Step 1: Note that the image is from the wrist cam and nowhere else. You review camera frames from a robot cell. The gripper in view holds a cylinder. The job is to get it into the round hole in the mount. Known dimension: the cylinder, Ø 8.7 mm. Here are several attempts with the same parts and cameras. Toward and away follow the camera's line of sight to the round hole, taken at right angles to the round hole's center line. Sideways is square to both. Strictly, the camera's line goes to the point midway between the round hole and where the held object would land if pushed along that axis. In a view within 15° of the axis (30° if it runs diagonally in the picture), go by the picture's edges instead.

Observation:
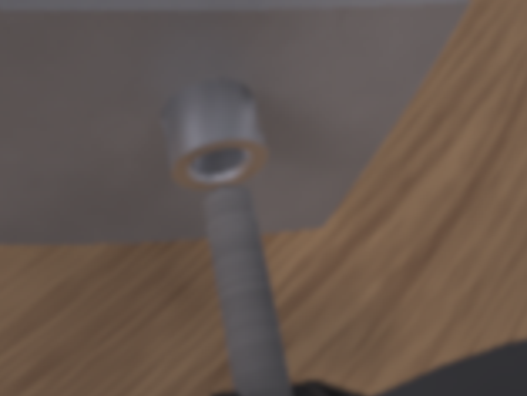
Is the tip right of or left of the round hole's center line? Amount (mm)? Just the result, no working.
0 mm

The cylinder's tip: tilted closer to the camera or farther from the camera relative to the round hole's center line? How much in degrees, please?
0 degrees

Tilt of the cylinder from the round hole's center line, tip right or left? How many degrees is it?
0 degrees
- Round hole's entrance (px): (220,165)
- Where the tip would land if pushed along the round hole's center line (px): (220,165)

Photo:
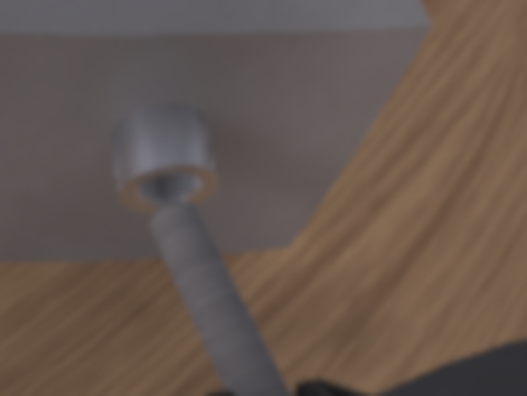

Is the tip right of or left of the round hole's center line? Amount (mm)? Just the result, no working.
0 mm

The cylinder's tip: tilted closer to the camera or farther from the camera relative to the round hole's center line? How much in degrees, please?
Farther, 1 degree

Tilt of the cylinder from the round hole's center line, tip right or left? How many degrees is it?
Left, 15 degrees
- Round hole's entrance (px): (168,190)
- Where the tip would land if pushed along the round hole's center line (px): (167,195)

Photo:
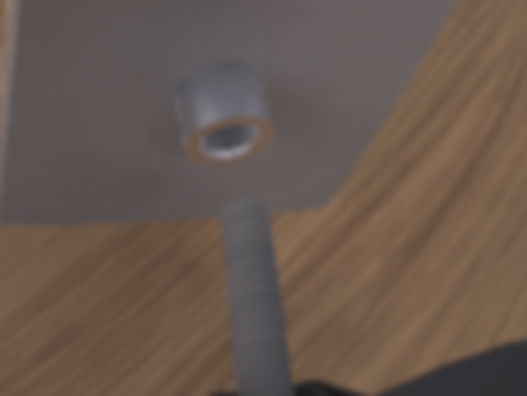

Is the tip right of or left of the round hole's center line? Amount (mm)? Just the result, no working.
0 mm

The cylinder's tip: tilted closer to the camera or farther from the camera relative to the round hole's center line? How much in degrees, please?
Farther, 9 degrees

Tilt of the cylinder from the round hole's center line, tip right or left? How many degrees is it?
Right, 4 degrees
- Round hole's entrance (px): (229,141)
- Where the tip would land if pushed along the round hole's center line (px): (229,142)

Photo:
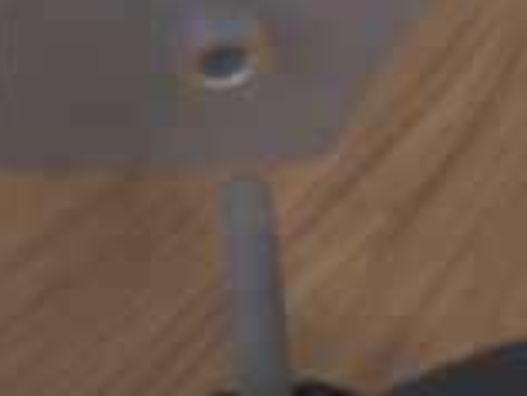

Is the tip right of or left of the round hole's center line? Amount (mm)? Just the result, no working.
Left, 1 mm

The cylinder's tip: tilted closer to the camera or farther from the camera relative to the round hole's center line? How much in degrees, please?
Closer, 4 degrees

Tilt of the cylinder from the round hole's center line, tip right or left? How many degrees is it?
Right, 6 degrees
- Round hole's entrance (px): (224,67)
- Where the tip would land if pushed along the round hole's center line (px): (223,87)

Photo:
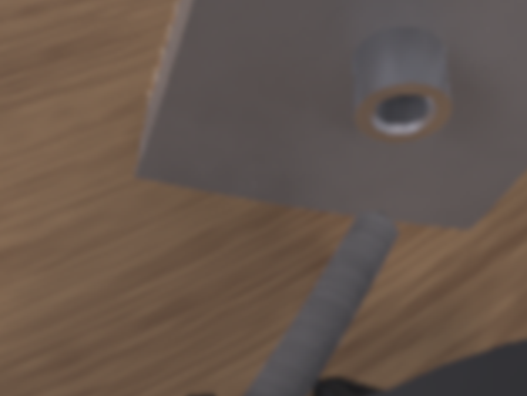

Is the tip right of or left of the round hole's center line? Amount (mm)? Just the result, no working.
Left, 5 mm

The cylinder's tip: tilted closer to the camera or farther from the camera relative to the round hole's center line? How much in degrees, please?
Farther, 10 degrees

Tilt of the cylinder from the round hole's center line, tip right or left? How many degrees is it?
Right, 24 degrees
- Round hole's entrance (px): (403,114)
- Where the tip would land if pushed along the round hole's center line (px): (378,157)

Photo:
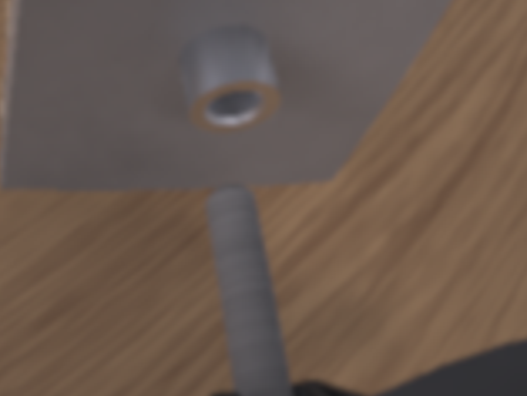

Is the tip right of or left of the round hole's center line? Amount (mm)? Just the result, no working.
Left, 4 mm

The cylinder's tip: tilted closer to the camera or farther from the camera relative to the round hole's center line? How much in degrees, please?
Farther, 2 degrees

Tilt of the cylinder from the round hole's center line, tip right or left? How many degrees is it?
Left, 1 degree
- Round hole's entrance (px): (235,107)
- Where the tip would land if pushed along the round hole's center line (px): (214,112)

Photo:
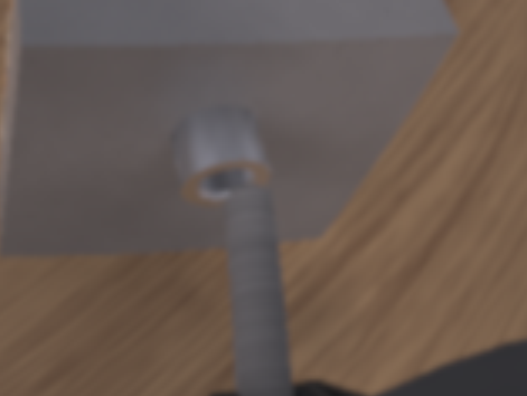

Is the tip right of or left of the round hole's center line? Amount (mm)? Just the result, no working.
Right, 4 mm

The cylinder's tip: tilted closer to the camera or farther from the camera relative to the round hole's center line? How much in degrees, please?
Farther, 2 degrees

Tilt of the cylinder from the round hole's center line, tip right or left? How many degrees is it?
Right, 6 degrees
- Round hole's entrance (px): (226,184)
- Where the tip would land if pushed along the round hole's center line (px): (237,150)

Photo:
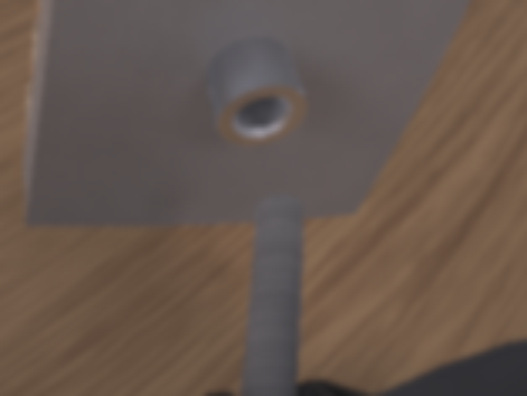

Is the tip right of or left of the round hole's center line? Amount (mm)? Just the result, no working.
Left, 1 mm

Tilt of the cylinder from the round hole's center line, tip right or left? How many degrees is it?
Right, 13 degrees
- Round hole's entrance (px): (262,116)
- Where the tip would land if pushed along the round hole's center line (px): (261,131)
